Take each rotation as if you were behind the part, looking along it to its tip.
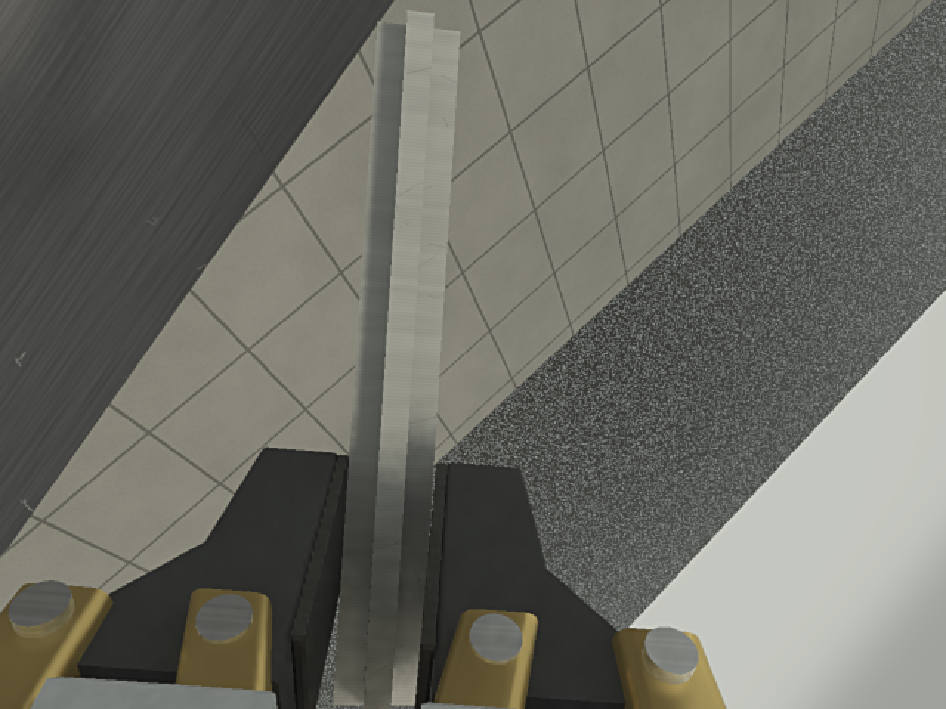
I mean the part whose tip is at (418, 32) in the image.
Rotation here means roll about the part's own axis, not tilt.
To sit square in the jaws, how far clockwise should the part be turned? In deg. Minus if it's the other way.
-5
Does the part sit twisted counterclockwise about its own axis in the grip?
no
